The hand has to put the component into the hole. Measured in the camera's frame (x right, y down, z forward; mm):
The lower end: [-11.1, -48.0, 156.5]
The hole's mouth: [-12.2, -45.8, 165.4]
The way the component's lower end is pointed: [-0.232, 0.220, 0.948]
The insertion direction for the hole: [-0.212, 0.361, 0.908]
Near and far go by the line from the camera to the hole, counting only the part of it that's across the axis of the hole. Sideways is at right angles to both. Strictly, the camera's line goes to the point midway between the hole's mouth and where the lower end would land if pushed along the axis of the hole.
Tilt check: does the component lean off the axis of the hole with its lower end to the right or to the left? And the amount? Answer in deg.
2.6° left
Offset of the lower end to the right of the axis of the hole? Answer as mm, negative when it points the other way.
-0.7
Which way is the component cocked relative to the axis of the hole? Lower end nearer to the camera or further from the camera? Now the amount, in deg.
8.1° further
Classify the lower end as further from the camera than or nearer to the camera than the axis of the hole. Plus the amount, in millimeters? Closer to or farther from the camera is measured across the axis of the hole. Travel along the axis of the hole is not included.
1.4 mm nearer
